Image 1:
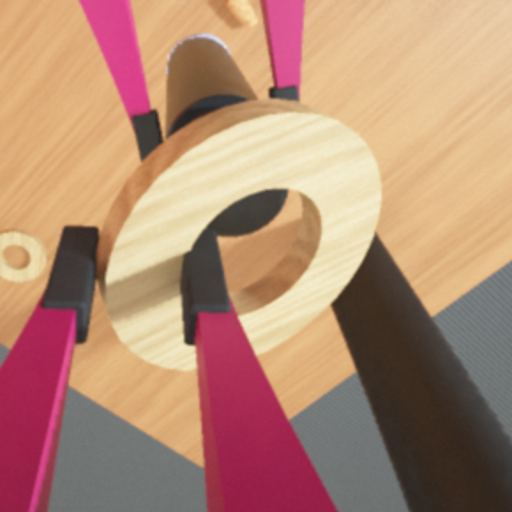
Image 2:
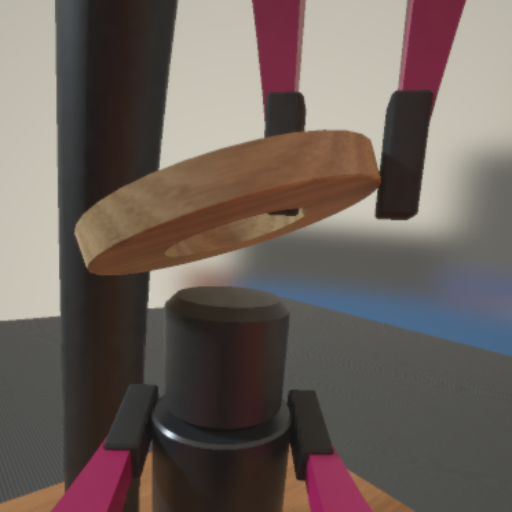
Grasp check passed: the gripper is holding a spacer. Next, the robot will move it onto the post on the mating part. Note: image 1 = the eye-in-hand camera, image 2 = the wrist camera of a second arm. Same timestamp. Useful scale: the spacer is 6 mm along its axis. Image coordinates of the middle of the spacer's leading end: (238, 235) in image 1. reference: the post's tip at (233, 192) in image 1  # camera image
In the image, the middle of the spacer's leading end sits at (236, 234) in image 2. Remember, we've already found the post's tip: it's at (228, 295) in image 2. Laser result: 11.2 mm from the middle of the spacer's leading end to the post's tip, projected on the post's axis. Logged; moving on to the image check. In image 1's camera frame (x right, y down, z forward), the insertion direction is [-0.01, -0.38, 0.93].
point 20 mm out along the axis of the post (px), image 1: (248, 245)
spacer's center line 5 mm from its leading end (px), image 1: (252, 252)
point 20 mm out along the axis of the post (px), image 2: (234, 183)
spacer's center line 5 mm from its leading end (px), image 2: (228, 208)
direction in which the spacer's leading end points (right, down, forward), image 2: [0.29, 0.95, 0.11]
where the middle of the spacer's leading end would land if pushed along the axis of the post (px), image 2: (233, 292)
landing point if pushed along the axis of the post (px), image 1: (231, 207)

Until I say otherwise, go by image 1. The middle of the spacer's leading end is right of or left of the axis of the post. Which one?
left

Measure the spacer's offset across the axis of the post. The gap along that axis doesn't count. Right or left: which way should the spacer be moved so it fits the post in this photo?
right

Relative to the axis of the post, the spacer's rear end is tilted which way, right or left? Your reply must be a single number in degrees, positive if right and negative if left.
19

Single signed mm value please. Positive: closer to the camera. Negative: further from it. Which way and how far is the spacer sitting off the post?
-3

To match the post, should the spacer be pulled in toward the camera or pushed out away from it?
Pulled in

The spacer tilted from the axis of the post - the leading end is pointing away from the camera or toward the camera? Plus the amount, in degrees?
toward, 13°

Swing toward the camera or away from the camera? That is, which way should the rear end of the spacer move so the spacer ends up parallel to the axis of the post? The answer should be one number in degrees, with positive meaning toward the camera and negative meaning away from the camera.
13
